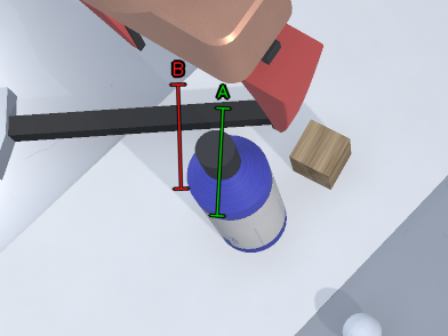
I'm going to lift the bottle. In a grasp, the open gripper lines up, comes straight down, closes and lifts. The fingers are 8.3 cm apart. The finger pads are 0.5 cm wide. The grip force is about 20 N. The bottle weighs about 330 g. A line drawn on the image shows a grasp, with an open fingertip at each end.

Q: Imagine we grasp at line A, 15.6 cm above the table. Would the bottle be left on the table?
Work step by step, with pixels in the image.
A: Open fingertips: (217, 215) and (223, 108)
Way in: clear.
The fingers overlap it by 2.9 cm from their tips.
Width at the pads: 2.7 cm
Once gripped, the pads press on it head-on.
Weight: about 330 g
Center of mass: (239, 194), 0.2 cm horizontally from the middle of where it's gripped
The pads can hold that.
Answer: No.
